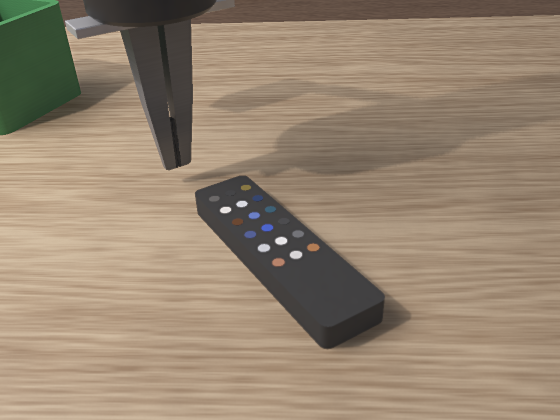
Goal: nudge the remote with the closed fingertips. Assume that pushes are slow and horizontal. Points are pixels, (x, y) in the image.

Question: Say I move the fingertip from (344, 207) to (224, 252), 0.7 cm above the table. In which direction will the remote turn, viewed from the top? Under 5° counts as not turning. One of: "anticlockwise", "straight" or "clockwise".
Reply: anticlockwise
